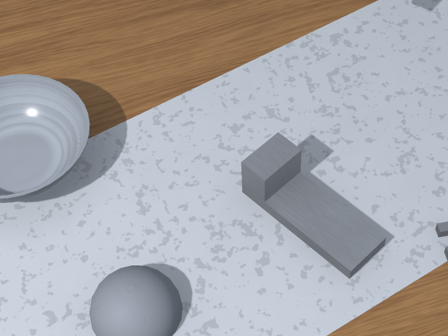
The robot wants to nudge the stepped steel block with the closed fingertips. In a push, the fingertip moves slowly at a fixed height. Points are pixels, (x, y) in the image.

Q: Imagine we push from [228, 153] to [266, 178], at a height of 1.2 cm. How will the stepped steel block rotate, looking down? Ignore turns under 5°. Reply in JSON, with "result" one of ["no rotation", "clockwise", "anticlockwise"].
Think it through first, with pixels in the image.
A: In the image, it goes mostly right.
The center of mass is at [297, 197].
The push's line passes through the center of mass.
Pushing right, through the center of mass, slides it with almost no turn.
Answer: {"result": "no rotation"}
